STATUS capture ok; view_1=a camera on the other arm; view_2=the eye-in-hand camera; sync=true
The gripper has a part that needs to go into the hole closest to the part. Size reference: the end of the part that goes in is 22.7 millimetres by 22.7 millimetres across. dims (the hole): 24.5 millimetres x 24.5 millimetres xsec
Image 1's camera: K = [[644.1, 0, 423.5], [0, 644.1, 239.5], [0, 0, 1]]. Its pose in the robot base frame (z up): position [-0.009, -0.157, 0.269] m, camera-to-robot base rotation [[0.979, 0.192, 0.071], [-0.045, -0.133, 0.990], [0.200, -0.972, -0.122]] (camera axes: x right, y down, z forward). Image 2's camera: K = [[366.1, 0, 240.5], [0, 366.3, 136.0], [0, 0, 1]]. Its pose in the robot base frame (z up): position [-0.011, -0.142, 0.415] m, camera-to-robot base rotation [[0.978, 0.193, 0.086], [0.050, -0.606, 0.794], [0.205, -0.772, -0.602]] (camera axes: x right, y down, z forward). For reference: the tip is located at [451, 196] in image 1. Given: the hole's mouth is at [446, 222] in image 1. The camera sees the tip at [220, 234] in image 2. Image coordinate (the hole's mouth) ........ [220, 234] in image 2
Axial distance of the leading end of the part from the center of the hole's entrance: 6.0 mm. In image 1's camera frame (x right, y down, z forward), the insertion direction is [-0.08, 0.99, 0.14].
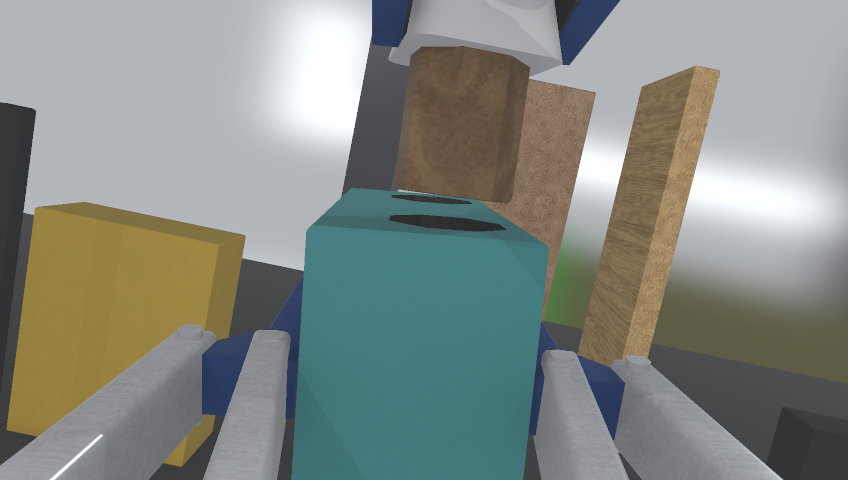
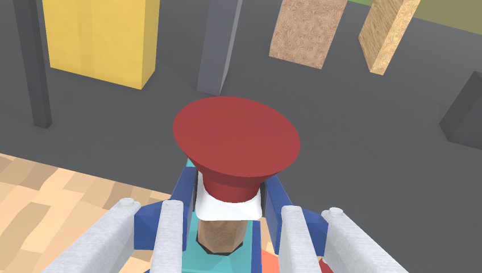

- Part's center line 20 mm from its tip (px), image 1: [464, 98]
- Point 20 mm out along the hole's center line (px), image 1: [455, 127]
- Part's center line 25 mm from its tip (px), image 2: [226, 199]
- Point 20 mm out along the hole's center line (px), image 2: [222, 209]
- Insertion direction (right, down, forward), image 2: [-0.09, 0.78, 0.62]
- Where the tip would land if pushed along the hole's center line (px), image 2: [219, 242]
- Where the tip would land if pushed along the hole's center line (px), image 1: [449, 224]
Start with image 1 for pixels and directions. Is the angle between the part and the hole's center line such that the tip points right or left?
Left
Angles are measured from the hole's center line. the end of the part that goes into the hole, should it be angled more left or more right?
right
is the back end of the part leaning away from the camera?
yes
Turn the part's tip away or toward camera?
away
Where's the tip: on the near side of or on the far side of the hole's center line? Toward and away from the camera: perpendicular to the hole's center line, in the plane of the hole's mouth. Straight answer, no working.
Near side
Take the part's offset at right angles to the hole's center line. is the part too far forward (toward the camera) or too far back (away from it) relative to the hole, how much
too far forward, 4.4 mm
